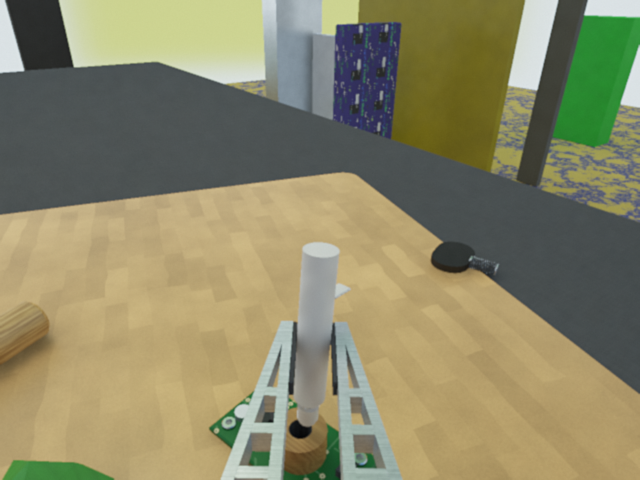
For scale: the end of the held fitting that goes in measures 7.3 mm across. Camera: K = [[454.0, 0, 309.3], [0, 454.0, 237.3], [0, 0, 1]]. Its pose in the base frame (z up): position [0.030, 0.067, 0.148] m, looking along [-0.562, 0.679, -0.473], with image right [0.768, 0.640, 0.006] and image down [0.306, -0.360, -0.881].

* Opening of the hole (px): [300, 428]
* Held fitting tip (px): [307, 420]
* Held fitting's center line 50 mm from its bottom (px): [317, 291]
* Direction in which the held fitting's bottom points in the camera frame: [-0.06, 0.92, 0.38]
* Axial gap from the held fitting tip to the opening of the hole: 5.6 mm
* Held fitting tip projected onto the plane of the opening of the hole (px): [307, 431]
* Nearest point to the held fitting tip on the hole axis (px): [300, 417]

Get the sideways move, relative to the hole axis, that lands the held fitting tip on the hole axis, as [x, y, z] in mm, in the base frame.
[-2.5, -0.7, 0.0]

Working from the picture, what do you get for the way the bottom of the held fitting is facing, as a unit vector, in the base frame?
[0.02, -0.12, -0.99]

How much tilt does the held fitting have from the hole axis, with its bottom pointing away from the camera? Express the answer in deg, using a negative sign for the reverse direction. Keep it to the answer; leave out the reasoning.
-6

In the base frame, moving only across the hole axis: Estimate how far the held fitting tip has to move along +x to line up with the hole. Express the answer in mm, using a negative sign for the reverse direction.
-2.5

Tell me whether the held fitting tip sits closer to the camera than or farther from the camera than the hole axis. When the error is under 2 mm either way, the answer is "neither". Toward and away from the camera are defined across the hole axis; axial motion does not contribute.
neither

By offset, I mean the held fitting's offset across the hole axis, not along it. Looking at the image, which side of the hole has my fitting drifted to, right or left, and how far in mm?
Right, 2.3 mm

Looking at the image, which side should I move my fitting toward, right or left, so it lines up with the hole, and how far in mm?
Left, 2.3 mm

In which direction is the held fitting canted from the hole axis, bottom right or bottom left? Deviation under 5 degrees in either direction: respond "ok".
ok

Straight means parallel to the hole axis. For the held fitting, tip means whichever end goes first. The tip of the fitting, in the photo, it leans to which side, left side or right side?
left
